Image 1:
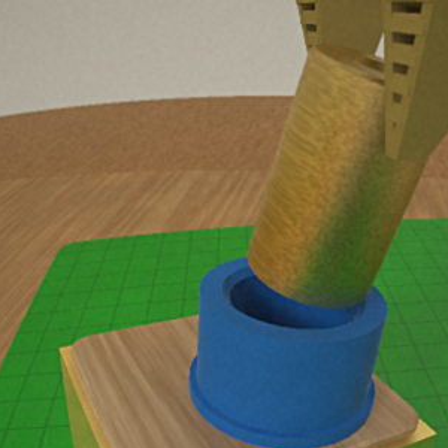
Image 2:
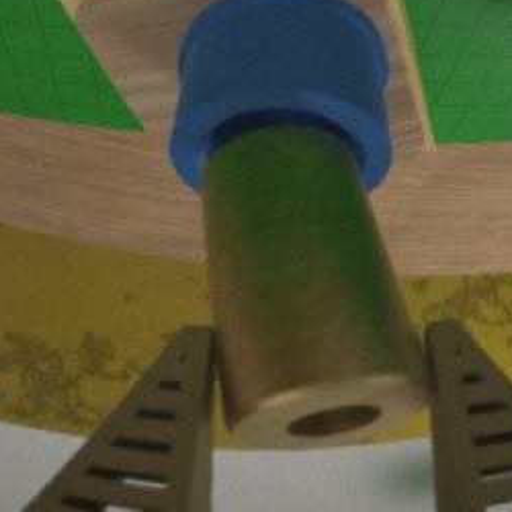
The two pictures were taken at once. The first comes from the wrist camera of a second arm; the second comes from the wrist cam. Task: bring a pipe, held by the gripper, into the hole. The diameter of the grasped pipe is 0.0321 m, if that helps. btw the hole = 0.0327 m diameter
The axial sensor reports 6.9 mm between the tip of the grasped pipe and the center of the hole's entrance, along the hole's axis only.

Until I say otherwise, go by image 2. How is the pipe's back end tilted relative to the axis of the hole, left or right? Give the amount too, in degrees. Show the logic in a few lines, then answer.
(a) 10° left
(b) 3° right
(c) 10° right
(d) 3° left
Tip at (279, 181)
50 mm back along its center line: (330, 407)
If it were straight, that would be at (273, 420)
The difference has a component of 55.8 px right
At about 6.55 px/mm, that's 55.8 / 6.55 = 8.5 mm
Its back end leans asin(8.5 / 50) = 10° that way, so its tip points left
Final answer: c

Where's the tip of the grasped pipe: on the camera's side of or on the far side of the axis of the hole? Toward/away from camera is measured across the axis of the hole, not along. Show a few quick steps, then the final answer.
Image 2: tip at (279, 181), hole at (280, 163)
Image 1: tip at (309, 268), hole at (294, 292)
Let g be the gap along the axis, d the offset away from image 2's camera, and s the offset to the right in image 2
s ≈ -0.1 mm
In image 2 it looks 3.8 mm out along the axis: 0.81 g + 0.58 d = 3.8
In image 1 it looks 2.9 mm across the axis (right is positive): -0.96 d + 0.27 s = 2.9
Solving: g = 6.9 mm, d = -3.0 mm
Final answer: Camera's side

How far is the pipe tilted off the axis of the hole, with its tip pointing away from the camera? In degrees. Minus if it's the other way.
7
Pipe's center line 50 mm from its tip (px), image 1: (379, 79)
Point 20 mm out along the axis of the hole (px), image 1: (304, 218)
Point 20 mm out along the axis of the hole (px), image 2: (278, 243)
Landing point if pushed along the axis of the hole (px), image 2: (280, 154)
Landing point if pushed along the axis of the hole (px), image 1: (306, 292)

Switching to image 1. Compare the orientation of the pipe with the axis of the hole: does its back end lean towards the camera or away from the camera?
Towards
